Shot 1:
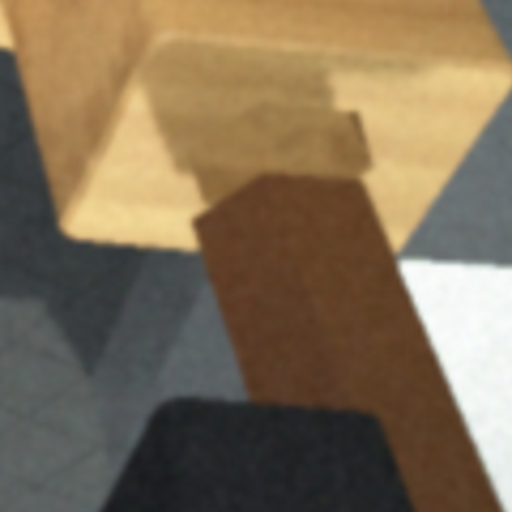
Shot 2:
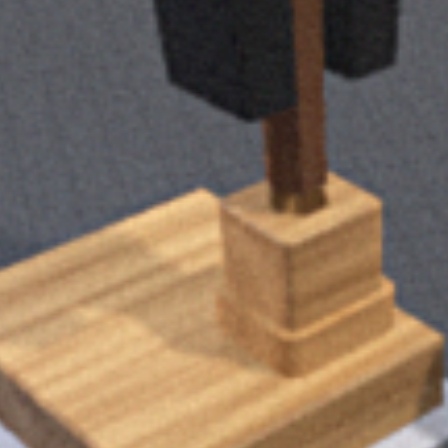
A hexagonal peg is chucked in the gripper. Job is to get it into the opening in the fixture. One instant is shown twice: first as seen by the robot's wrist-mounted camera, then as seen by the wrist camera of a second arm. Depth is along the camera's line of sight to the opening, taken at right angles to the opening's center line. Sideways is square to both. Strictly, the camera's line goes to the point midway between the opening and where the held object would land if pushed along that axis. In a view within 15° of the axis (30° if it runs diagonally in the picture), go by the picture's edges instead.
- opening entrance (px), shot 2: [299, 200]
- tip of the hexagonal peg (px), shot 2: [296, 180]
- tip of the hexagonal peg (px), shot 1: [285, 227]
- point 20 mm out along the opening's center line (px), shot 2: [293, 90]

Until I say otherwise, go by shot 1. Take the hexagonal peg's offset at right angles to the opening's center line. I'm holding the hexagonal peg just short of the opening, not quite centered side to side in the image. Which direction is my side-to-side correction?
Rightward.
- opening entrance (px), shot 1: [279, 159]
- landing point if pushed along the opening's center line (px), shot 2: [297, 203]
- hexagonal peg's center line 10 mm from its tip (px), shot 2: [293, 125]
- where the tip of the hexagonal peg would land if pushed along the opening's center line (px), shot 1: [261, 164]

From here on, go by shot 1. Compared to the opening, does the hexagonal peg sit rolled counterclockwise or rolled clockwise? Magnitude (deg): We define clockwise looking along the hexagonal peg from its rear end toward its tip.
counterclockwise, 2°
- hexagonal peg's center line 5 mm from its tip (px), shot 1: [314, 304]
